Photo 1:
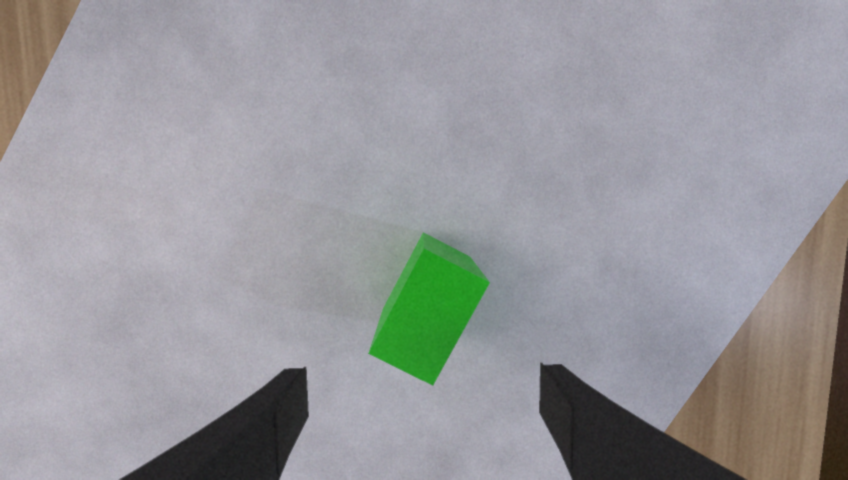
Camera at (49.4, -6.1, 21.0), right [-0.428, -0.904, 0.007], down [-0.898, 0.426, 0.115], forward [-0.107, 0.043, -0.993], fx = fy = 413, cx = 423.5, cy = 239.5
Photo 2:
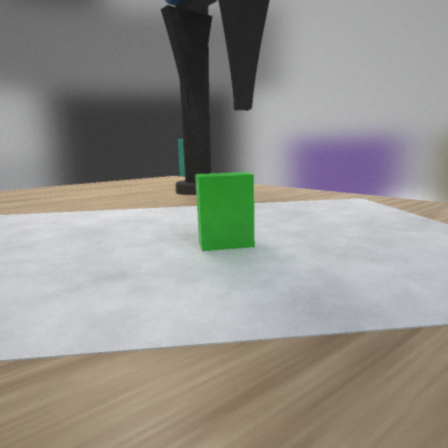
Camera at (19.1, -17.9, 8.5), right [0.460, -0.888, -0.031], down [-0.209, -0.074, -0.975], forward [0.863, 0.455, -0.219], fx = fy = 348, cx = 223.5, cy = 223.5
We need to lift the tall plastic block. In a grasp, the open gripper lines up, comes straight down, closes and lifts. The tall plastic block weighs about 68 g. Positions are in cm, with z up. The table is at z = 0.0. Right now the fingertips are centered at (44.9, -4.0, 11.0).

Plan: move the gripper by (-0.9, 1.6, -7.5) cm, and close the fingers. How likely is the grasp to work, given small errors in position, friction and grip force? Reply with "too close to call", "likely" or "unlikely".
too close to call

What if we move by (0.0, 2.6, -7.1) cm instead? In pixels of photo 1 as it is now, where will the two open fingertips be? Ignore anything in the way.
(299, 336) and (436, 334)

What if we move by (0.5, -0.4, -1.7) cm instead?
(327, 342) and (528, 339)

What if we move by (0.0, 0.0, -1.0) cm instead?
(317, 374) and (529, 371)

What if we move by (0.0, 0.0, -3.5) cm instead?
(336, 341) and (510, 339)

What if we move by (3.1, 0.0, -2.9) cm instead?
(288, 264) and (474, 261)

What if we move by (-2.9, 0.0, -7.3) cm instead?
(383, 368) and (518, 366)

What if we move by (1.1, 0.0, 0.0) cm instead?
(287, 353) and (522, 350)

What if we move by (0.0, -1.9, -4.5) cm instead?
(388, 310) and (552, 307)
